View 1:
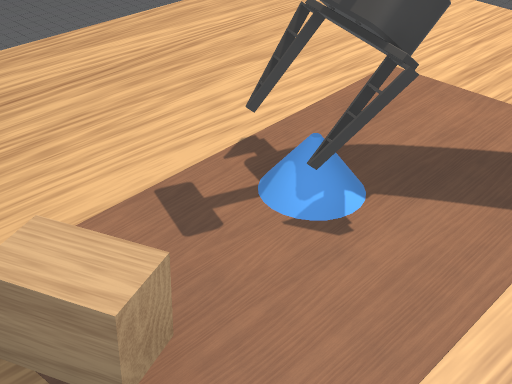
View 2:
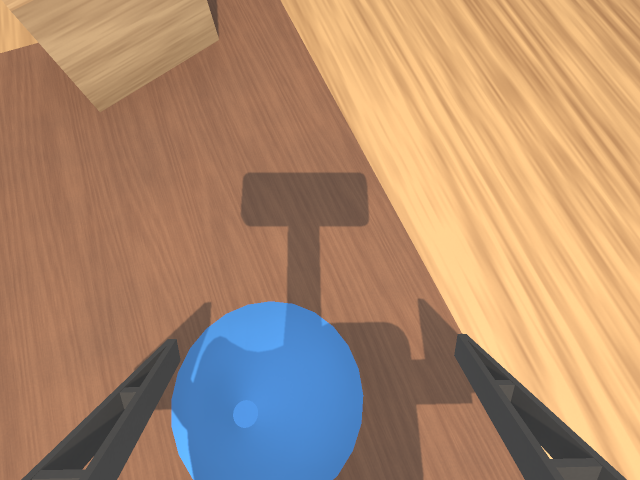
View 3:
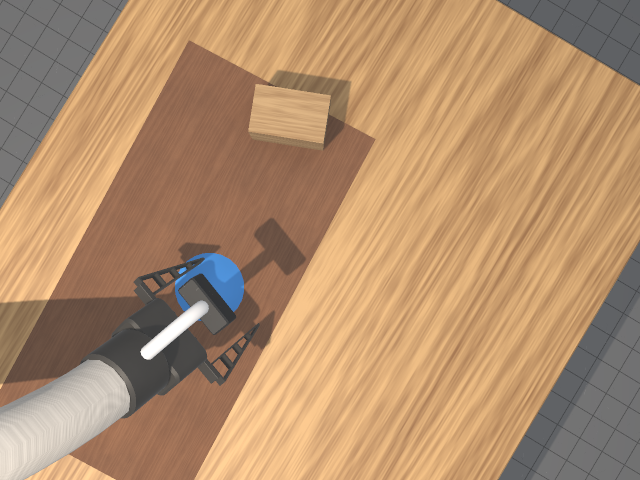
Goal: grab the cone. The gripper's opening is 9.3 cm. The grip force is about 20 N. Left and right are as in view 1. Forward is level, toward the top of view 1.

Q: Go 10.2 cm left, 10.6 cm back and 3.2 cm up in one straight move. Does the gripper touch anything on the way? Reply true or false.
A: false
